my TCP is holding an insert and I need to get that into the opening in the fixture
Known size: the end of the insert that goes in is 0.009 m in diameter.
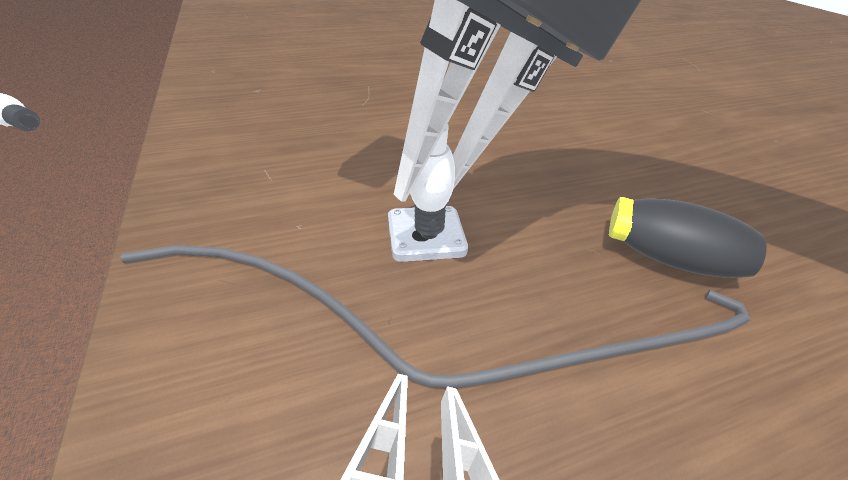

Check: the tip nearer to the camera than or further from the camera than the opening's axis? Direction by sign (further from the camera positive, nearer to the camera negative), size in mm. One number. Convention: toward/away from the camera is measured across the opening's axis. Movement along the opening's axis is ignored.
-9.6
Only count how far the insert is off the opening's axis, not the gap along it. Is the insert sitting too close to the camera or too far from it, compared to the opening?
Too close
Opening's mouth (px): (421, 235)
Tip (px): (429, 233)
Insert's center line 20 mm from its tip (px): (430, 202)
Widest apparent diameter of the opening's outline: 18 px
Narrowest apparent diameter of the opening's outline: 12 px
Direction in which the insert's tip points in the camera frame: [-0.02, 0.74, 0.67]
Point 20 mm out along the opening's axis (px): (422, 206)
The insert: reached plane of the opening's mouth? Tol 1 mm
No
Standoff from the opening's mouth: 10.2 mm
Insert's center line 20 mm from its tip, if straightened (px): (431, 202)
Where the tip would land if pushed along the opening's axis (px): (428, 247)
